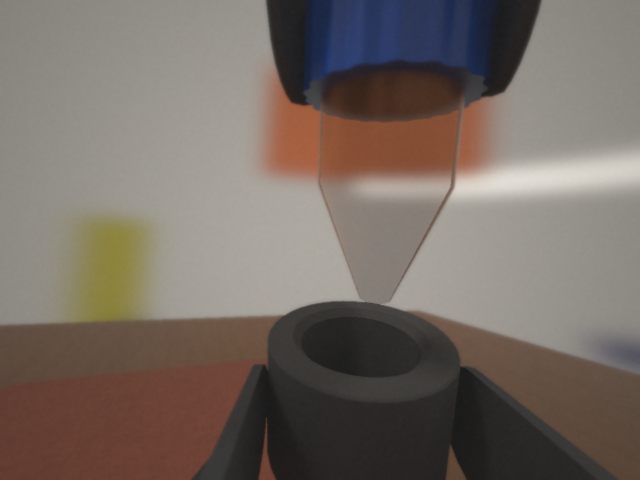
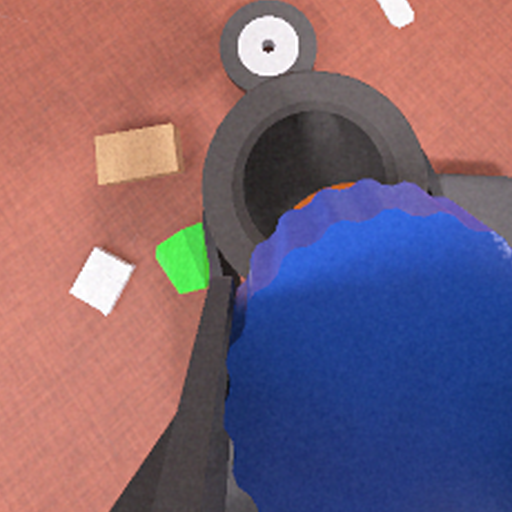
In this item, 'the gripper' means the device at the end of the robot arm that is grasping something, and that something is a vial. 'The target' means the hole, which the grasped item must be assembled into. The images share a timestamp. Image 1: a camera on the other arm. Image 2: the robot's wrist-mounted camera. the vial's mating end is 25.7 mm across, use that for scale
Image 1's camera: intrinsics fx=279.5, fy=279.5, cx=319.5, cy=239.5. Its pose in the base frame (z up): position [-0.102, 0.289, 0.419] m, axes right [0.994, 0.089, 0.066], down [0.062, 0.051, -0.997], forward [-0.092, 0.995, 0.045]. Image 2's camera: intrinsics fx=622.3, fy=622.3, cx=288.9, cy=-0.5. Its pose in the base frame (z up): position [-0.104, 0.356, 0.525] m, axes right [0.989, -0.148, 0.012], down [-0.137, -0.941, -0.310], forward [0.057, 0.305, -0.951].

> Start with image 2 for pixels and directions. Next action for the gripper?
Move the vial 3.1 mm left and 6.1 mm up in the image. Then guide it straight in.
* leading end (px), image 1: (374, 298)
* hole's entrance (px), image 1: (359, 334)
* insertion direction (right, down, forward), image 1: [-0.04, 0.99, 0.16]
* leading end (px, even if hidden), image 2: (338, 234)
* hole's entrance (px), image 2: (315, 185)
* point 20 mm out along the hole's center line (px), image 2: (325, 208)
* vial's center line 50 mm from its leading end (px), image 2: (399, 378)
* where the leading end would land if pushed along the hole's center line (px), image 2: (331, 217)
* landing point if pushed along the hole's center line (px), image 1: (371, 349)

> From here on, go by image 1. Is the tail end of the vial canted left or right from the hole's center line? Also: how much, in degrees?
0°
